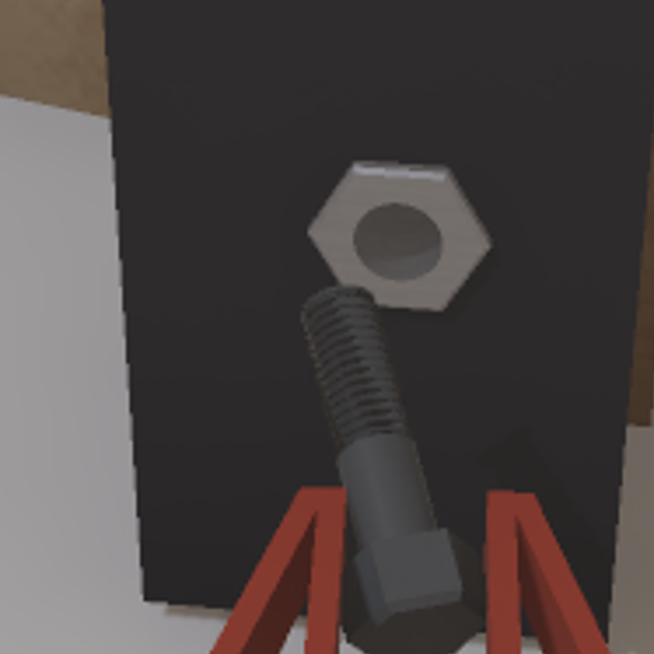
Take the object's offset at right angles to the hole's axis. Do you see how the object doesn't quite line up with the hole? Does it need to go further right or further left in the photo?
It needs to go further right.
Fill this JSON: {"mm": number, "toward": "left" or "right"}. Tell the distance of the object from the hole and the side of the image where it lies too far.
{"mm": 3.3, "toward": "left"}
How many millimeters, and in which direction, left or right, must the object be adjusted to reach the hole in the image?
3.3 mm, right
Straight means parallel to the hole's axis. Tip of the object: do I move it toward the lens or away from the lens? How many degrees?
Away from the lens, 18.1°
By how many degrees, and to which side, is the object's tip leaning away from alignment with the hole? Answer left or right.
24.0 degrees, left
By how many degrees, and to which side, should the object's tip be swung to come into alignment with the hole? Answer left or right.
24.0 degrees, right
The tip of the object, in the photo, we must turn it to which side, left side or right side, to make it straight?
right
